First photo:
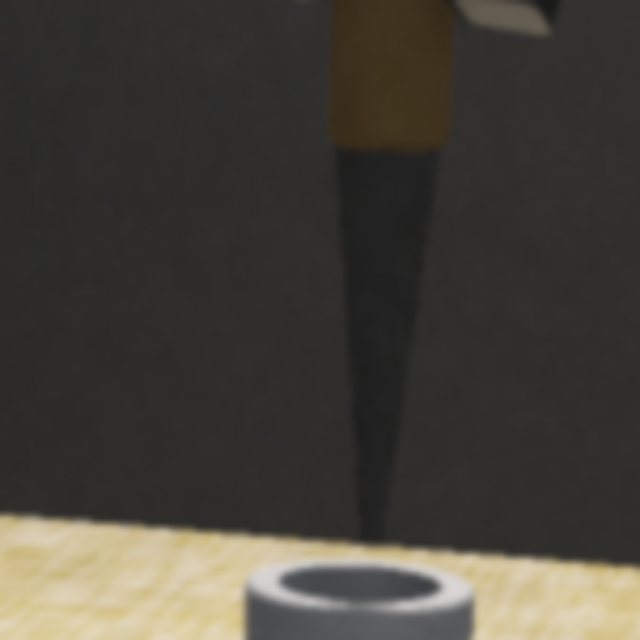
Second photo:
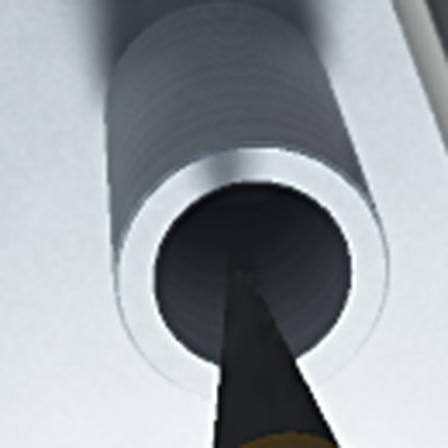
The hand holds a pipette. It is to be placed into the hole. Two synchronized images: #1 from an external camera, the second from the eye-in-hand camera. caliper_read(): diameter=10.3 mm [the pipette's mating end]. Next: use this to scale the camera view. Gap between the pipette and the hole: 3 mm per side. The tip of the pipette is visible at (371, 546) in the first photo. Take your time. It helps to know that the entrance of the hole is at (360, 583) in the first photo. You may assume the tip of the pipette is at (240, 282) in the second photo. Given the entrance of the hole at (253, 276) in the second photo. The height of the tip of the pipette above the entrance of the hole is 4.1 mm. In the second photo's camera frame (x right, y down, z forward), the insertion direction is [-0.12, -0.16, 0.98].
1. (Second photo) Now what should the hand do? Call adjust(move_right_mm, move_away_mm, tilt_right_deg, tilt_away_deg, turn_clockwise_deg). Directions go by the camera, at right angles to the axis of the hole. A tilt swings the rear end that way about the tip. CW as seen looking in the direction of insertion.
adjust(1.1, 1.3, 0, -1, 0)
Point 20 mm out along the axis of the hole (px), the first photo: (367, 382)
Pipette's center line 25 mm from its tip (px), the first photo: (381, 291)
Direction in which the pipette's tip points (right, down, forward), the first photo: [-0.03, 0.99, 0.12]
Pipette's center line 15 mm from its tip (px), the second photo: (255, 359)
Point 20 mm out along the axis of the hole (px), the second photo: (273, 374)
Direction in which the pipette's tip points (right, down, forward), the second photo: [-0.13, -0.18, 0.97]
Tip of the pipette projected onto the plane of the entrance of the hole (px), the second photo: (236, 263)
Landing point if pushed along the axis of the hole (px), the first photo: (370, 587)
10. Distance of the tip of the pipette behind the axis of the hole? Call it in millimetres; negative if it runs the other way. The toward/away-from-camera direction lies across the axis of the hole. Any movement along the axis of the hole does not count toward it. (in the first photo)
-1.4
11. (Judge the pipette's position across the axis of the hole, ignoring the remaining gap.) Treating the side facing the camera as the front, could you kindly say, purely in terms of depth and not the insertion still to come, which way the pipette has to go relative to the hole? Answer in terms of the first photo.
Toward the back
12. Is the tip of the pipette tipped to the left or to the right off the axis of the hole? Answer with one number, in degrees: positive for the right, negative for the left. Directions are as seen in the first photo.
0
